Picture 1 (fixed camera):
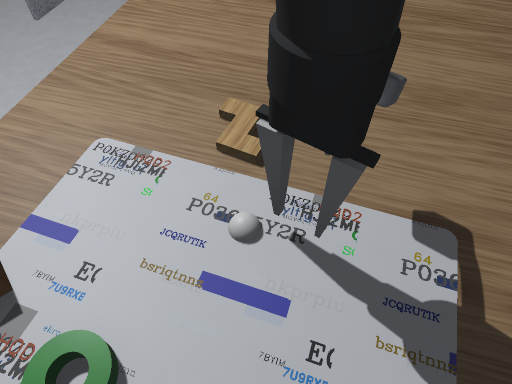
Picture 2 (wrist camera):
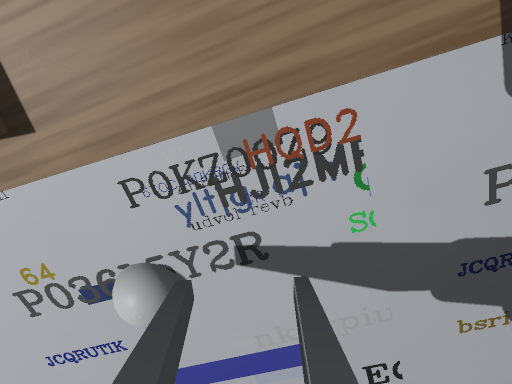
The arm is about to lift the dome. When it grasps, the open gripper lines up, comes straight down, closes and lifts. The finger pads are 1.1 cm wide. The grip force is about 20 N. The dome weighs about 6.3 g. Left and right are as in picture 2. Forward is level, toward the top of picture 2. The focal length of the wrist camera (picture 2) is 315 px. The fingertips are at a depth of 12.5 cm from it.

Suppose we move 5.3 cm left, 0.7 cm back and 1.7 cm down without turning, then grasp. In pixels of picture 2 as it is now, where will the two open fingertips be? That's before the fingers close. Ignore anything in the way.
(85, 274) and (171, 271)

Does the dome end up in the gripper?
No.

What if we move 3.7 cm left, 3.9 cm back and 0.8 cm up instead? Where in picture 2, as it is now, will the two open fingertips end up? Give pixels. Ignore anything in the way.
(111, 371) and (204, 369)
